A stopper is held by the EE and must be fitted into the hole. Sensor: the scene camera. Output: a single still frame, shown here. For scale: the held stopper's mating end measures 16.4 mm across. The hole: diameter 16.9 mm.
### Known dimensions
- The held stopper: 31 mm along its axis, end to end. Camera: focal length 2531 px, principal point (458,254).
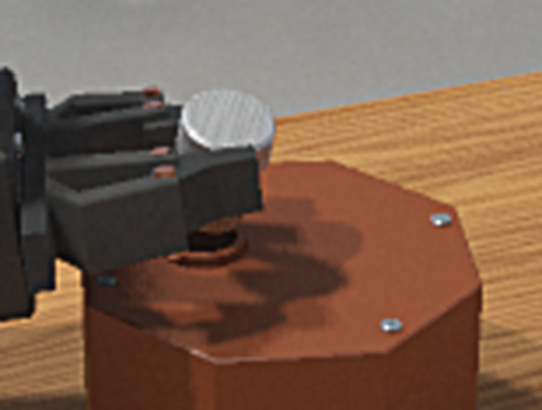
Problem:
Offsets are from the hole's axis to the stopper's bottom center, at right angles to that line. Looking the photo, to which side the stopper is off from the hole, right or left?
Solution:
Right
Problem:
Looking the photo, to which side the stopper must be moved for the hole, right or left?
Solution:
Left
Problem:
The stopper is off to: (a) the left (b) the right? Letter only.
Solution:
b
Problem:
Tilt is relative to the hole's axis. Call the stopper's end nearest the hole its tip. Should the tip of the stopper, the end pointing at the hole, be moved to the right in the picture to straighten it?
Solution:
Yes
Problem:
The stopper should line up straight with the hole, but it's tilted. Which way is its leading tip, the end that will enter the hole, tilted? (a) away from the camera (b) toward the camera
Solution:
a
